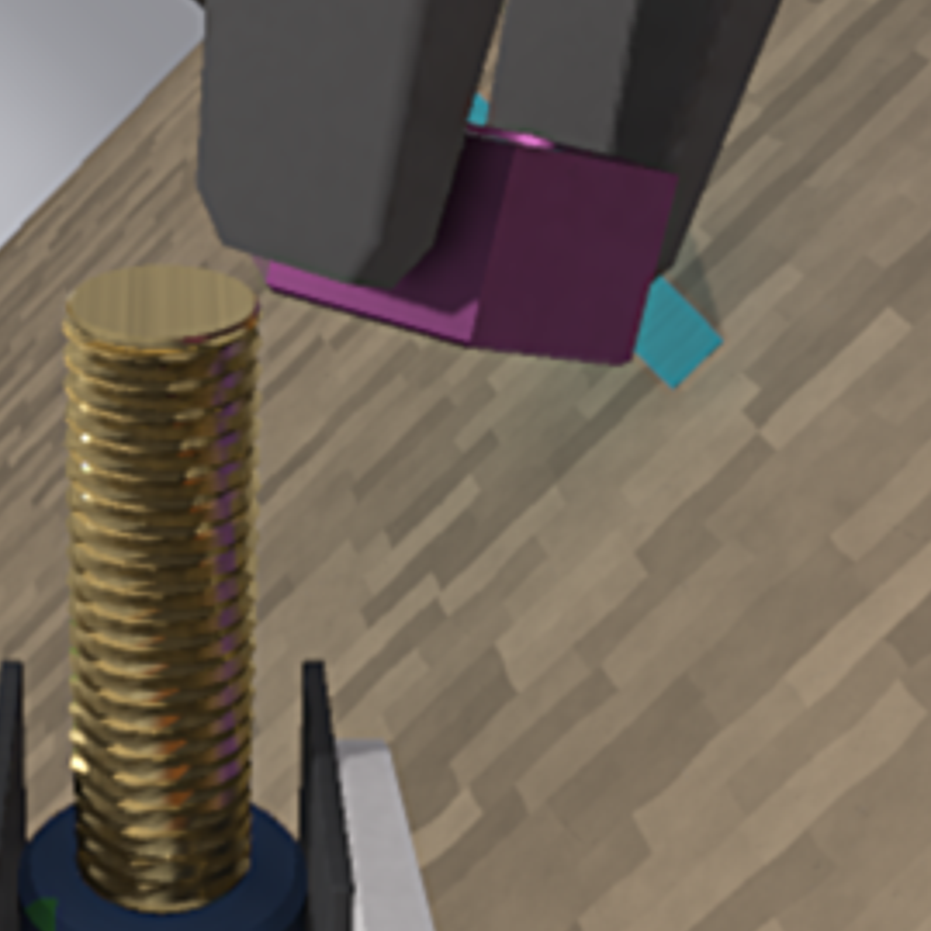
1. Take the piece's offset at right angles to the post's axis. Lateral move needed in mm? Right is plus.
-10.0 mm
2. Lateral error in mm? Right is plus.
10.0 mm
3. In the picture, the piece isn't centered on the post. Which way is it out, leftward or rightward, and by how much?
Rightward, 10.0 mm
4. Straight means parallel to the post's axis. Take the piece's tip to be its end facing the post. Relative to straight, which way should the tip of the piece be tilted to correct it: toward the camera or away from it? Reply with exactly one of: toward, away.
away
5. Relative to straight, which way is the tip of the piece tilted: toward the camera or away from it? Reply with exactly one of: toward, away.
toward
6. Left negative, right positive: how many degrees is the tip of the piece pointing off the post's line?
-11.3°
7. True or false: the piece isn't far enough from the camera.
True
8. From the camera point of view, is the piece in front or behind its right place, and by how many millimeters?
In front, 6.1 mm
